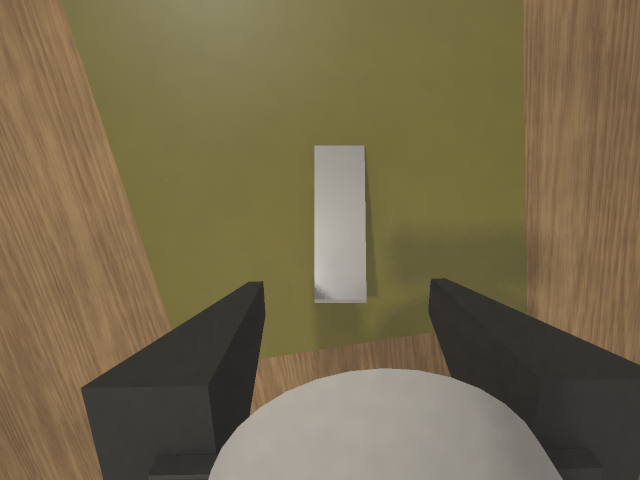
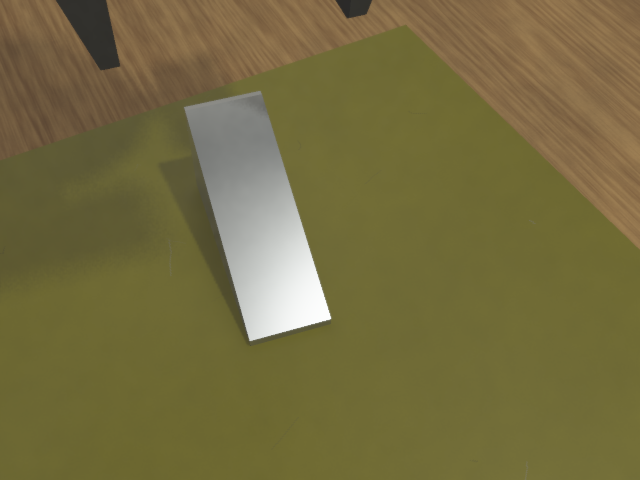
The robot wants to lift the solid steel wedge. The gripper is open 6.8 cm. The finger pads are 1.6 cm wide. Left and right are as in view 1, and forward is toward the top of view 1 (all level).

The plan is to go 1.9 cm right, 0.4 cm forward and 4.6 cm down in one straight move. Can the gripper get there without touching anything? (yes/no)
yes
